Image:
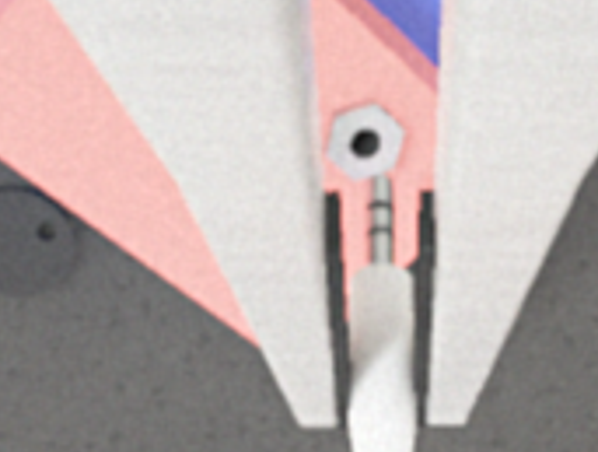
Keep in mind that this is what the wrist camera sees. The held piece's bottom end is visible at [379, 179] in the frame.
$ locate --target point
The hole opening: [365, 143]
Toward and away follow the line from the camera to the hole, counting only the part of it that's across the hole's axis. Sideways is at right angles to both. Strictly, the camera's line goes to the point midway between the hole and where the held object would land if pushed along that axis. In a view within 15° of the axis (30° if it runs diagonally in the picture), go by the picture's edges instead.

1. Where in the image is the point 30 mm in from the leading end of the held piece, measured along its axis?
[382, 405]

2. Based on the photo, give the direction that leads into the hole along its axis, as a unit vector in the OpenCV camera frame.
[-0.21, -0.57, 0.80]

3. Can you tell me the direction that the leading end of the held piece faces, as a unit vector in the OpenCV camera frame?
[-0.01, -0.90, 0.43]

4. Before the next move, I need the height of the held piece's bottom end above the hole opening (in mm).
11.6 mm

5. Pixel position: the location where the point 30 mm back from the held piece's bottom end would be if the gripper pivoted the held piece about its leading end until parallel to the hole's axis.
[439, 302]

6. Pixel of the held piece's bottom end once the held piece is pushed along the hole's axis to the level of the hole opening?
[360, 141]

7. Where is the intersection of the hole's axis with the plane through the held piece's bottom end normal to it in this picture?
[384, 182]

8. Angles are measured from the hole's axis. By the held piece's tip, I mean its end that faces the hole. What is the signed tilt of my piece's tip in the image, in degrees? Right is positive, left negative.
20.6°

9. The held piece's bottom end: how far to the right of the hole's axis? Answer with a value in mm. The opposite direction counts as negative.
-0.4

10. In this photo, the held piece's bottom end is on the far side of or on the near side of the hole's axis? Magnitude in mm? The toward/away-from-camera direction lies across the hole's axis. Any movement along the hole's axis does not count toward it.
Near side, 0.5 mm

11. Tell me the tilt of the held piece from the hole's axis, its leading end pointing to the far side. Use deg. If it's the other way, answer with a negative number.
-23.6

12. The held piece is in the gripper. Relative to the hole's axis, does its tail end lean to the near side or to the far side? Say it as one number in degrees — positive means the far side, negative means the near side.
+23.6
